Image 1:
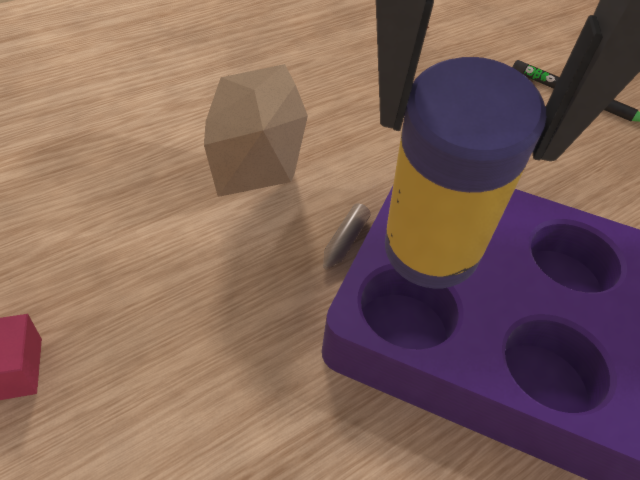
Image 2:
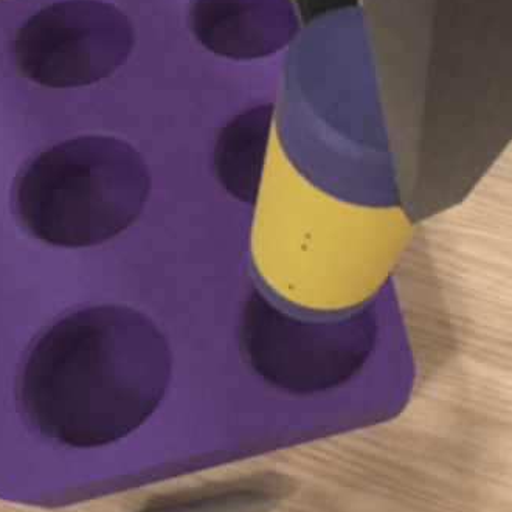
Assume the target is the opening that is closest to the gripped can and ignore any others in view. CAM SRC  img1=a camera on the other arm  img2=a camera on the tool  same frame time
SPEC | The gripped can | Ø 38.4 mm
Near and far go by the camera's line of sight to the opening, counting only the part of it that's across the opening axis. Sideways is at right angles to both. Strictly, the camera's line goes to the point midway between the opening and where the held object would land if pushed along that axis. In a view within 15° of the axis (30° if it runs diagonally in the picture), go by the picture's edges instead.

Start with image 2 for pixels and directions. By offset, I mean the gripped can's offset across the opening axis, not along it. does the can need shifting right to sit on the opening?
no
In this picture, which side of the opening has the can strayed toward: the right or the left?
It has strayed toward the right.
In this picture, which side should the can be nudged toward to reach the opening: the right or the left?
It should be nudged toward the left.
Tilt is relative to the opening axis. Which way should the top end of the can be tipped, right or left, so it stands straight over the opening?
It should be tipped left.
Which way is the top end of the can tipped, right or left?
It's tipped right.
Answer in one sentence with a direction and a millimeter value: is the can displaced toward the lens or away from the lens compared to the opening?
It is displaced 1 mm away from the lens.
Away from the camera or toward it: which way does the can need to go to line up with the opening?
toward
